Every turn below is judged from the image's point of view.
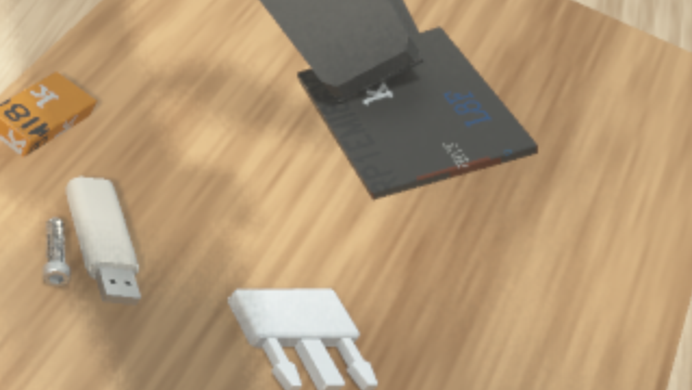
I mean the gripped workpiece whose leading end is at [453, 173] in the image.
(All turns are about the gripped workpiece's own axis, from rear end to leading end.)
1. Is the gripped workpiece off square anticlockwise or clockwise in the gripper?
clockwise
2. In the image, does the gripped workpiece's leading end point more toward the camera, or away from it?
toward
